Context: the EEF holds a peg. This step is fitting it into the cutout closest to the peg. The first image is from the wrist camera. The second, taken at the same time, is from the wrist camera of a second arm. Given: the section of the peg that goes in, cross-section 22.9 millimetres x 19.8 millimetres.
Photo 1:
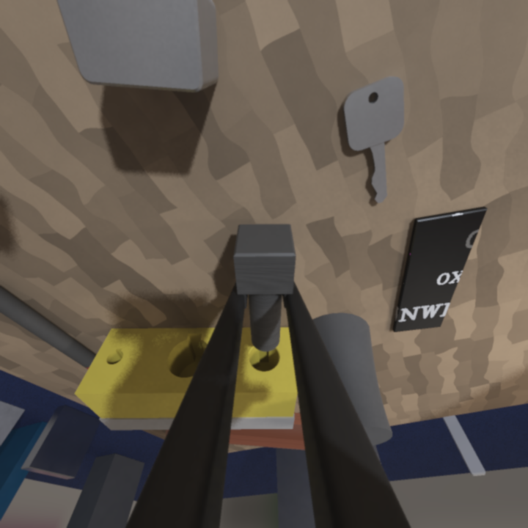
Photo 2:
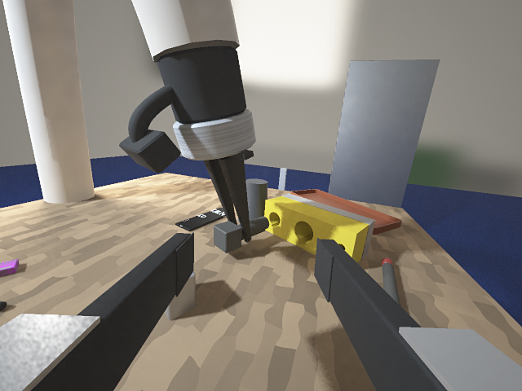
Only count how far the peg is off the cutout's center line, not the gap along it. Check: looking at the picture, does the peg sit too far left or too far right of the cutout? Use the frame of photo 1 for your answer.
Too far right
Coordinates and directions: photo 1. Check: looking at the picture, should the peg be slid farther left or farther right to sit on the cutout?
Farther left
